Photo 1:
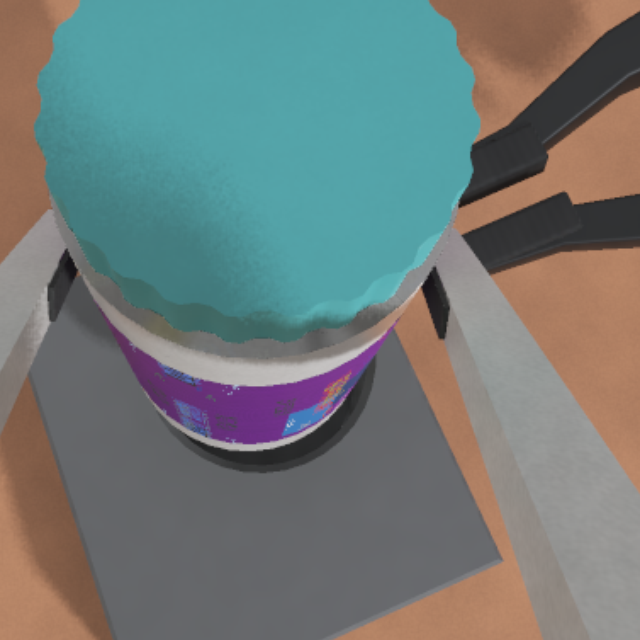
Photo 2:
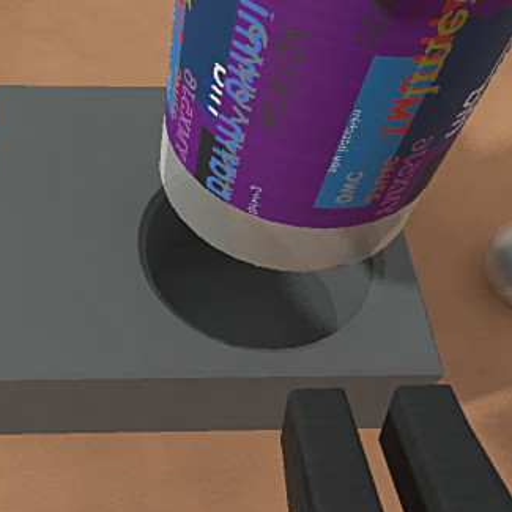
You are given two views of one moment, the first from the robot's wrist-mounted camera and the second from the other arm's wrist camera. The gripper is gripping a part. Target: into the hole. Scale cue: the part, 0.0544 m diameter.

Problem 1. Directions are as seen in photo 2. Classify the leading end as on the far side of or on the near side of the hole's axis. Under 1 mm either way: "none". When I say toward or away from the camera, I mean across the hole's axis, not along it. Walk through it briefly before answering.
Photo 2: leading end at [283, 176], hole at [261, 245]
Photo 1: leading end at [247, 334], hole at [259, 352]
Let g be the gap along the axis, d the offset away from photo 2's camera, and s the offset to the right in photo 2
s ≈ 0.0 mm
In photo 2 it looks 15.3 mm out along the axis: 0.65 g + 0.76 d = 15.3
In photo 1 it looks -3.4 mm across the axis (right is positive): -0.99 d - 0.13 s = -3.4
Solving: g = 19.5 mm, d = 3.4 mm
=> far side
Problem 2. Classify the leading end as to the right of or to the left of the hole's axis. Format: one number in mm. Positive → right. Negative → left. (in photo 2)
0.0
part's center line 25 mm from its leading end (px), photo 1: [248, 304]
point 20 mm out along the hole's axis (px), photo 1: [261, 333]
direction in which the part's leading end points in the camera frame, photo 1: [-0.02, 0.34, 0.94]
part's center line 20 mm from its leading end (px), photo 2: [309, 99]
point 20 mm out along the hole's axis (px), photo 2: [280, 185]
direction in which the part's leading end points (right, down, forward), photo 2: [-0.04, 0.46, 0.89]
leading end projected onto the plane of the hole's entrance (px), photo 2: [264, 234]
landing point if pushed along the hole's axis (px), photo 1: [246, 352]
